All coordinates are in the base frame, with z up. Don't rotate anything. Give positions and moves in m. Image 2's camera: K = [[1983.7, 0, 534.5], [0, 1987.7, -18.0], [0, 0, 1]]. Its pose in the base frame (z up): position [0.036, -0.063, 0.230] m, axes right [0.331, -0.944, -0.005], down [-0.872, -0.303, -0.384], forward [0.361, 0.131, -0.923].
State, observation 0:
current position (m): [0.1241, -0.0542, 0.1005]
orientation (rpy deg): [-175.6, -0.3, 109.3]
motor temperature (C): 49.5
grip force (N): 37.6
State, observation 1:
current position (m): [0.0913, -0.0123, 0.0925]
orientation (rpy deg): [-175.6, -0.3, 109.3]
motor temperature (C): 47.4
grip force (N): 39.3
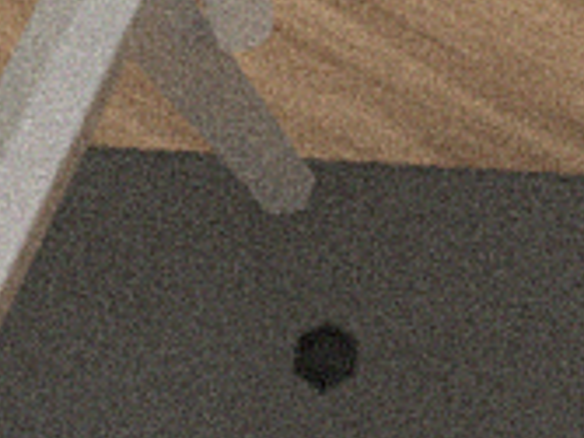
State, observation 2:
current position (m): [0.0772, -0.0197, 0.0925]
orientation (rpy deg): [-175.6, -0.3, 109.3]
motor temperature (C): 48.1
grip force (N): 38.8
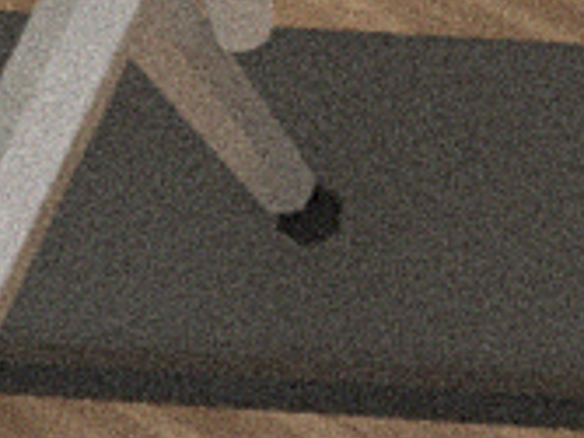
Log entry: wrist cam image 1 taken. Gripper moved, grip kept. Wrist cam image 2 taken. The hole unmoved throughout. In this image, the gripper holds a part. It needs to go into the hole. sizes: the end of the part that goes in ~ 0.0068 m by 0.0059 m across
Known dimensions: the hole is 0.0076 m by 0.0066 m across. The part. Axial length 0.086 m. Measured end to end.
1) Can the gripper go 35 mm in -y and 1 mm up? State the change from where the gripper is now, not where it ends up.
[0.0000, -0.0350, 0.0010]
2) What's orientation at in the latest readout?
[-175.6, -0.3, 109.3]
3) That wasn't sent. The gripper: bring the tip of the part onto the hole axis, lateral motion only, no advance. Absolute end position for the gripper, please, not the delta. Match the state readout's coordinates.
[0.0778, -0.0209, 0.0925]
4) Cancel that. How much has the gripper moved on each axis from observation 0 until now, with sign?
[-0.0469, 0.0345, -0.0080]
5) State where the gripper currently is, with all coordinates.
[0.0772, -0.0197, 0.0925]
